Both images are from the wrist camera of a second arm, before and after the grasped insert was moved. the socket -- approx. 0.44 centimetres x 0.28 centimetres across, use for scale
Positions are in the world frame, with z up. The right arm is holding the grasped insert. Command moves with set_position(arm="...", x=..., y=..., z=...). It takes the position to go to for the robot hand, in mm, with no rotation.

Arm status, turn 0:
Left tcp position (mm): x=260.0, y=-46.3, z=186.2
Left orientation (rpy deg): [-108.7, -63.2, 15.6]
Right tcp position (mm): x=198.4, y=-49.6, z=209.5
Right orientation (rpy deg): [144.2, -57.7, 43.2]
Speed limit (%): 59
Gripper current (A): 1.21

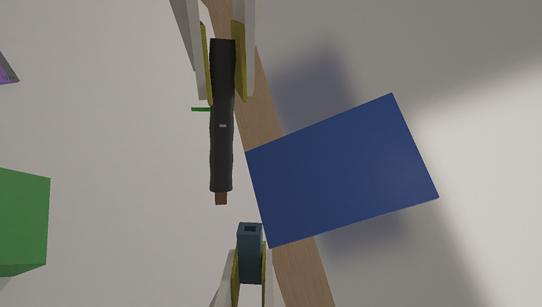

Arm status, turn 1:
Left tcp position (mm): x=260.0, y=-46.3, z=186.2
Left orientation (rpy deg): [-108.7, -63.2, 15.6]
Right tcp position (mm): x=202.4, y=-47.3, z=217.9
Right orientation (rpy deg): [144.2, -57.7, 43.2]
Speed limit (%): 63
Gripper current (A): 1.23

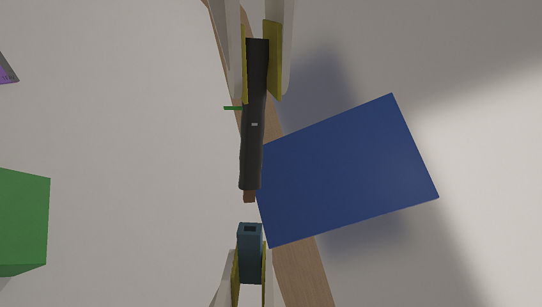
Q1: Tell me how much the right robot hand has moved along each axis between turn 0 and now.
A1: x=4.0, y=2.3, z=8.4
